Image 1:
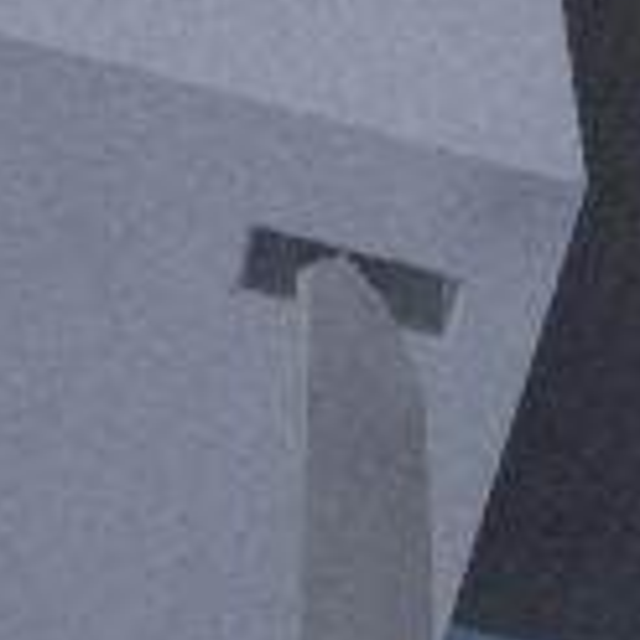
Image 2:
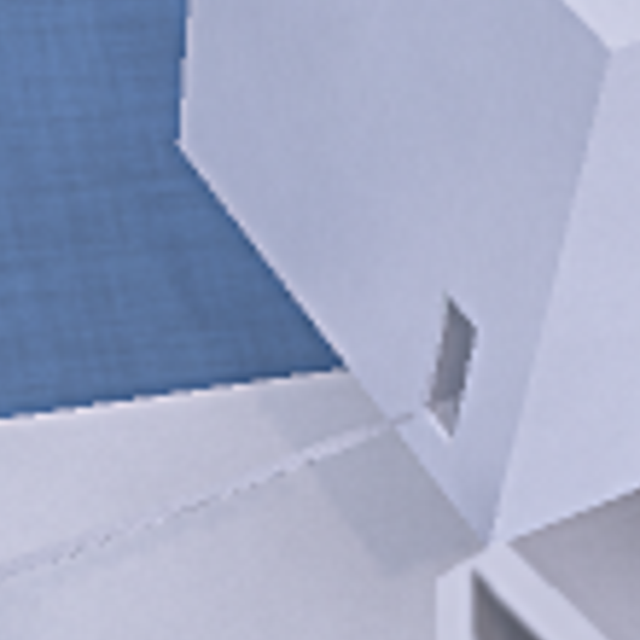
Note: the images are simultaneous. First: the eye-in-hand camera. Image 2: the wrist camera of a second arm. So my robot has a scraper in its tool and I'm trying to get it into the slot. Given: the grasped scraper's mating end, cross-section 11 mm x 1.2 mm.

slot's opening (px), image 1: [350, 286]
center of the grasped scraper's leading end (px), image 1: [361, 280]
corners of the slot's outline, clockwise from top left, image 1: [253, 229], [462, 281], [444, 342], [238, 290]
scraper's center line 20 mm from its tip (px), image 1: [362, 421]
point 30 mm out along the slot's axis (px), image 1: [349, 499]
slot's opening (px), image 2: [447, 370]
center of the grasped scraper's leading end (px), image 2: [404, 419]
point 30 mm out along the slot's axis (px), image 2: [142, 485]
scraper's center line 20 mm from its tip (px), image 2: [199, 497]
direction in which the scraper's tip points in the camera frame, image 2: [0.88, -0.36, 0.32]
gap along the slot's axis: 6 mm
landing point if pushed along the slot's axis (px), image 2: [467, 395]
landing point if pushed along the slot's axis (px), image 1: [361, 239]
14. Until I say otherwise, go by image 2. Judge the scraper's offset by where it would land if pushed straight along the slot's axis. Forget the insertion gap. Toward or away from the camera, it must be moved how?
Away from the camera
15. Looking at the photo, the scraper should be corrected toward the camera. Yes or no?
No
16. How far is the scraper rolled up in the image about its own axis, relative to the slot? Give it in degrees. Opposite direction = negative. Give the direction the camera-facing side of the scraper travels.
-35
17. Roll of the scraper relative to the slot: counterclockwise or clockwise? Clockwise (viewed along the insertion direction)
clockwise
